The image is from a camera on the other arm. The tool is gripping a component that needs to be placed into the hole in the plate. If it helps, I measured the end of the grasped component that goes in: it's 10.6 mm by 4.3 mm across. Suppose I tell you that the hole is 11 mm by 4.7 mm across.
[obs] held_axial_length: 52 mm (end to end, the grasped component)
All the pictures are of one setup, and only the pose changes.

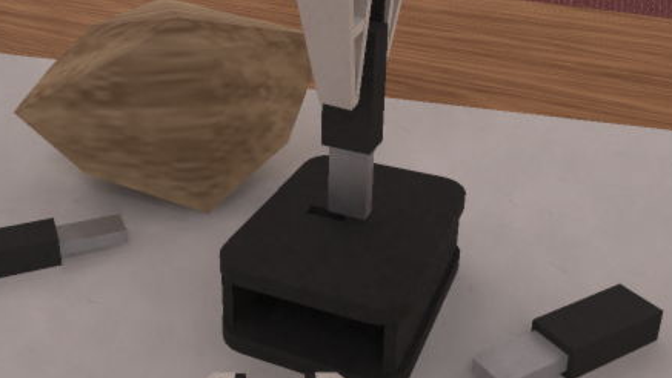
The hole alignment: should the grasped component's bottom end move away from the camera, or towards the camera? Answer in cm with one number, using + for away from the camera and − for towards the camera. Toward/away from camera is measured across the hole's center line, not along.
0.35
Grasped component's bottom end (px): [349, 212]
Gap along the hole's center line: 0.25 cm

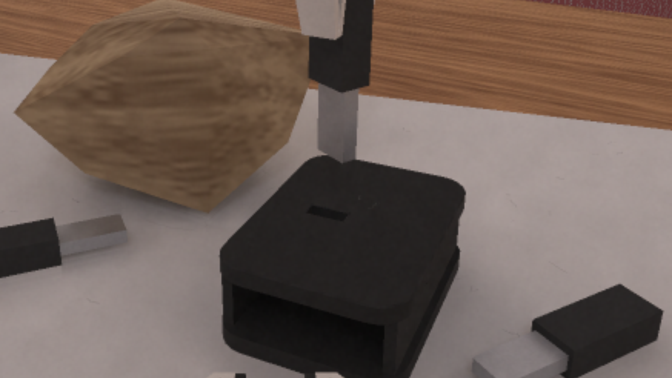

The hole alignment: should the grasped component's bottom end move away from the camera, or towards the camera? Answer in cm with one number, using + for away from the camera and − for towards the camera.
0.05
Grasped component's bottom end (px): [336, 154]
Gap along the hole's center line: 1.79 cm

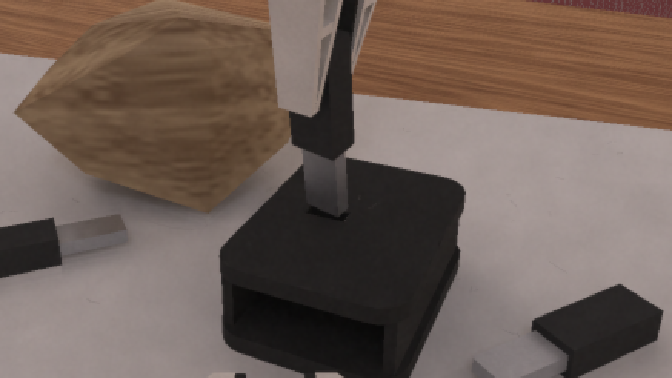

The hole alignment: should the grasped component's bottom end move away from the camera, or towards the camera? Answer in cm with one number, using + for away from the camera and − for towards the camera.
0.14
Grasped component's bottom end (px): [327, 206]
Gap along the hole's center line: 0.28 cm

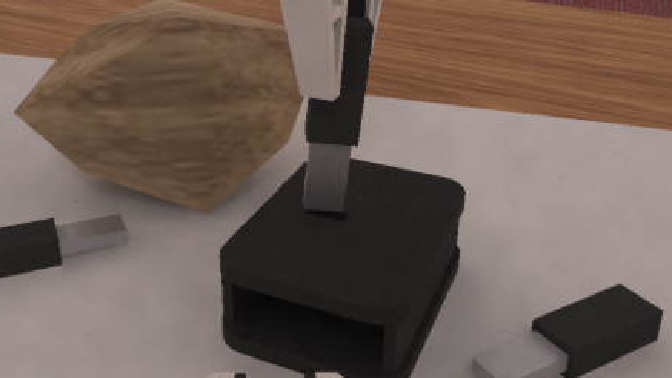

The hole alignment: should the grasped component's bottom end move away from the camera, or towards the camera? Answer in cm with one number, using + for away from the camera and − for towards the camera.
0.11
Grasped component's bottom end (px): [322, 206]
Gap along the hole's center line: 0.25 cm

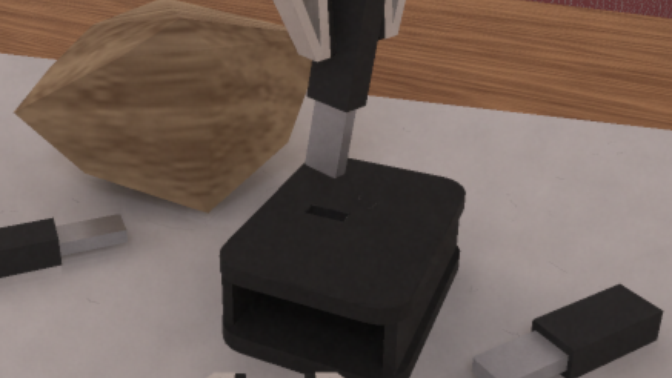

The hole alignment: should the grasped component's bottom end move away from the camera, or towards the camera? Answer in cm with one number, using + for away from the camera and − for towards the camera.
-0.68
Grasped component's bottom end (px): [324, 169]
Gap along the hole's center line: 0.96 cm

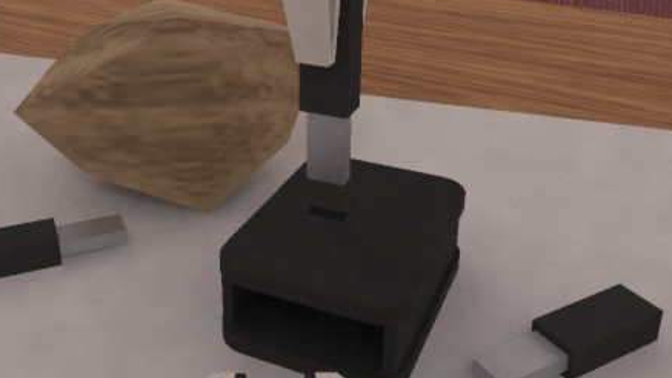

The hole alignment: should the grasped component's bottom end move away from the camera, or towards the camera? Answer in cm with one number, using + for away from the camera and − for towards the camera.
0.00
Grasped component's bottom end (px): [328, 178]
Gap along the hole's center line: 1.04 cm

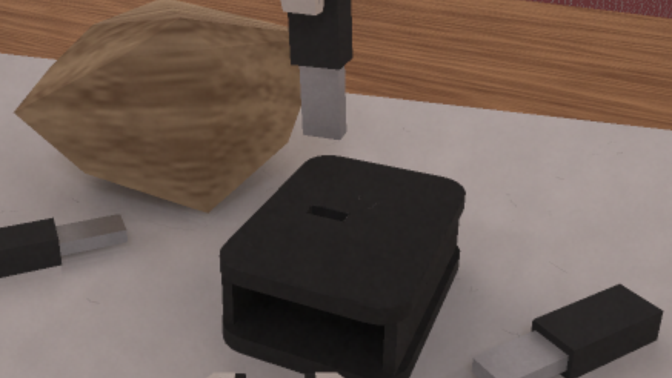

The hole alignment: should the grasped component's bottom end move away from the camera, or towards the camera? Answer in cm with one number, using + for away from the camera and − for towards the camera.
-0.10
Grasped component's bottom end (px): [324, 134]
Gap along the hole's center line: 2.29 cm

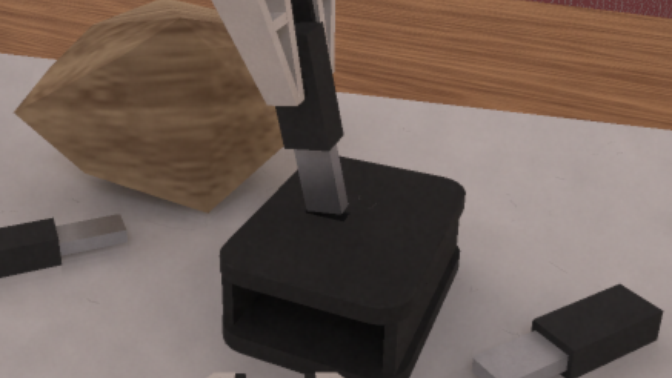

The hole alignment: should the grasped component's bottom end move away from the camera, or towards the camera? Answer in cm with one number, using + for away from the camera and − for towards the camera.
-0.01
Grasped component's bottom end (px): [327, 208]
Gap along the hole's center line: 0.12 cm
